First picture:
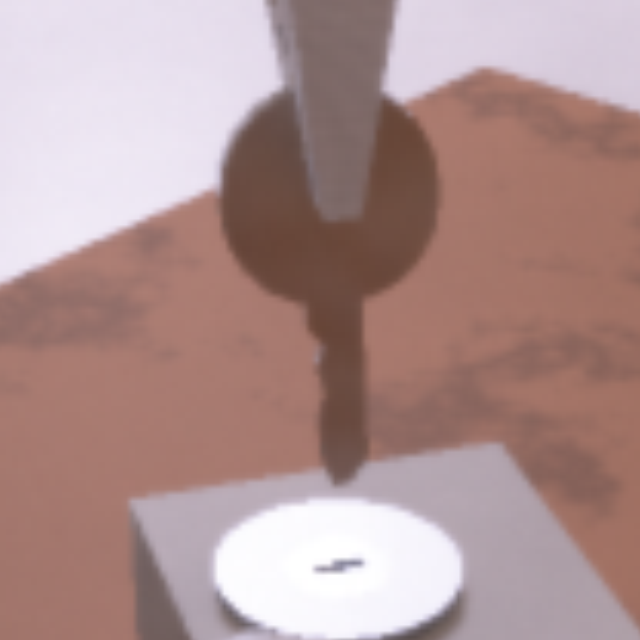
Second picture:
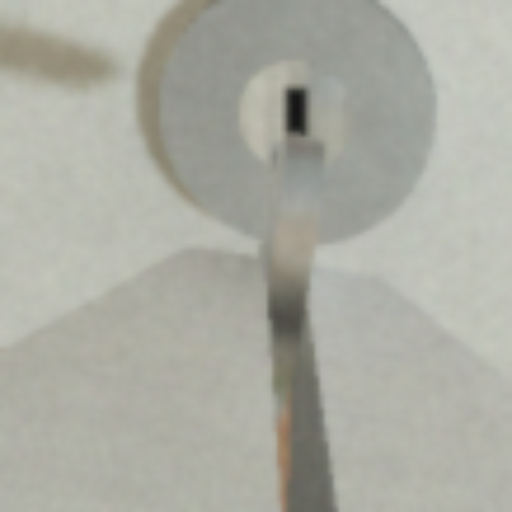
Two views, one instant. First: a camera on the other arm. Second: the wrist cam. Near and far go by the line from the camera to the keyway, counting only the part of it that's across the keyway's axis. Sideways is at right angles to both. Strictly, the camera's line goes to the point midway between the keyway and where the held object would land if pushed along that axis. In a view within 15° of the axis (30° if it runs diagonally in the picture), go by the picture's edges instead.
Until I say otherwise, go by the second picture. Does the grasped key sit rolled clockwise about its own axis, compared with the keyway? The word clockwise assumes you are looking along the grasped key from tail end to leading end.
Yes

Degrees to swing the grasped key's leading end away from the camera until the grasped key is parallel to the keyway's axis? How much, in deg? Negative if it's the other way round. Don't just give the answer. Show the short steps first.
Leading end at [279, 152]
30 mm back along its center line: [279, 261]
If it were straight, that would be at [230, 260]
The difference has a component of 18.9 px nearer to the camera
At about 10.51 px/mm, that's 18.9 / 10.51 = 1.8 mm
Its tail end leans asin(1.8 / 30) = 3° that way, so its leading end points further from the camera
Answer: -3

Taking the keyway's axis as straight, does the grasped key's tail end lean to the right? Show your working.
Leading end at [279, 152]
30 mm back along its center line: [279, 261]
If it were straight, that would be at [230, 260]
The difference has a component of 45.1 px to the right
At about 11.47 px/mm, that's 45.1 / 11.47 = 3.9 mm
Its tail end leans asin(3.9 / 30) = 7° that way, so its leading end points to the left
Answer: Yes
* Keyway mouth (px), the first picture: [338, 566]
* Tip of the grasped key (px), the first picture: [340, 480]
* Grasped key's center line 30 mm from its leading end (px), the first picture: [330, 233]
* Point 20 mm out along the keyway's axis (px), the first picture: [340, 423]
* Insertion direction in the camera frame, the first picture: [-0.02, 0.80, 0.59]
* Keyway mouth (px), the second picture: [295, 116]
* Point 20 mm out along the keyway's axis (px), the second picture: [268, 177]
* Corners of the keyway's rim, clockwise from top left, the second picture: [284, 85], [307, 87], [306, 147], [283, 146]
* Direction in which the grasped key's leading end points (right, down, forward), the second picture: [0.00, -0.38, 0.93]
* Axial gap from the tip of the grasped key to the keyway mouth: 12.2 mm
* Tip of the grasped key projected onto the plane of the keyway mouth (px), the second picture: [295, 117]
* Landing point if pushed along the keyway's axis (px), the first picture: [339, 566]

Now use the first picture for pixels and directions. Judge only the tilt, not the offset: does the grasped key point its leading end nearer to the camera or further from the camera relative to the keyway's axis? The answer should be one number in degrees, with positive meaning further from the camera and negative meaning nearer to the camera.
-8

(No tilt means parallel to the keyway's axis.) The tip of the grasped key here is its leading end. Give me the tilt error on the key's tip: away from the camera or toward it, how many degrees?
Toward the camera, 8°

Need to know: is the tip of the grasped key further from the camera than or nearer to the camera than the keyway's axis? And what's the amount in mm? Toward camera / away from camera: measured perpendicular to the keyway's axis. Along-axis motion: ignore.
0.0 mm
